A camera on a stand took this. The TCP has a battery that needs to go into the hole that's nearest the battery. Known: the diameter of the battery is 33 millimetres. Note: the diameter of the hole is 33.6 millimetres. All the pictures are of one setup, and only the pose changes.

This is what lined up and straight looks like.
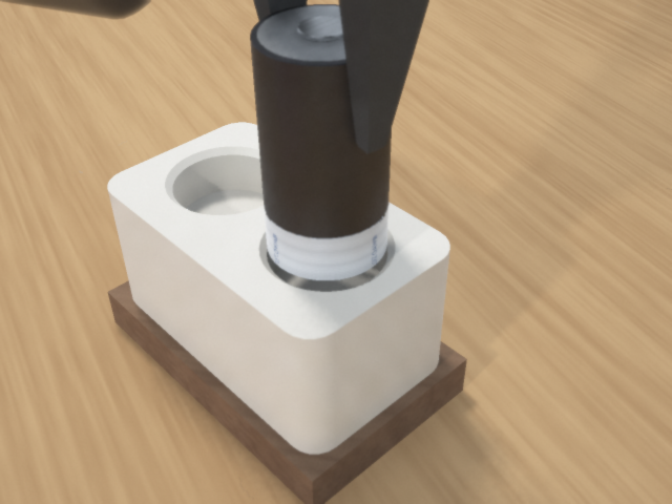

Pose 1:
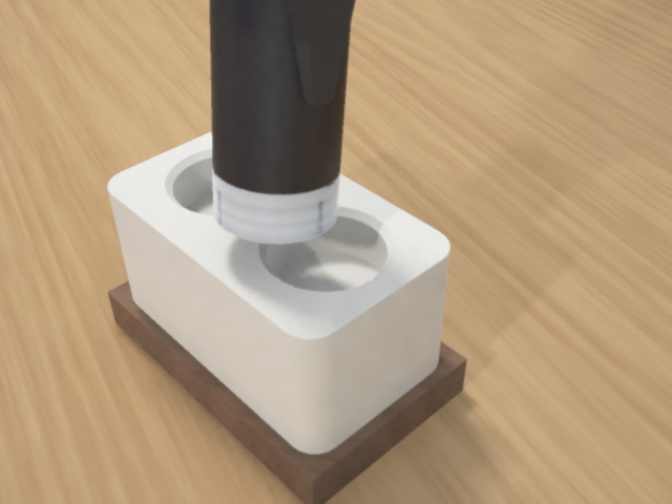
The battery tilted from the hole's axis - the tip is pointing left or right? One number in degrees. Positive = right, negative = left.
-5
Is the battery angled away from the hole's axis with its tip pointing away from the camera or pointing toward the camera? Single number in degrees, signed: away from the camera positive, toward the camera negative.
-8
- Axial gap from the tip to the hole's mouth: 11 mm

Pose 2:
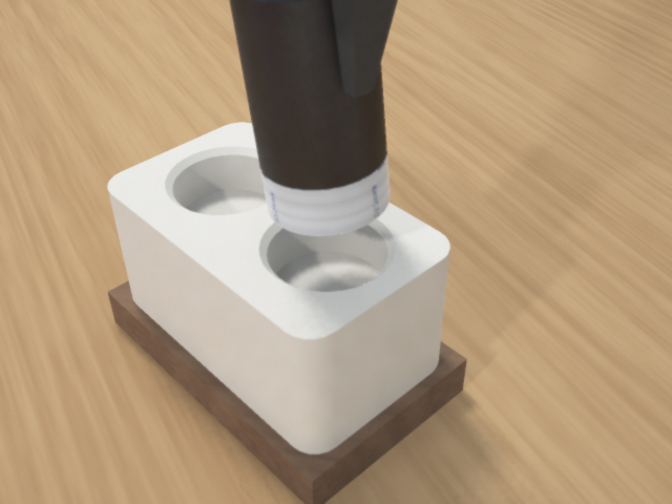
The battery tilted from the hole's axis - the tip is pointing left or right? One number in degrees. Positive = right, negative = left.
5
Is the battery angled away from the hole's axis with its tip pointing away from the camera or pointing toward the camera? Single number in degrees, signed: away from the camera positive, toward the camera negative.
-1
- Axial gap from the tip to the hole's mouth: 14 mm
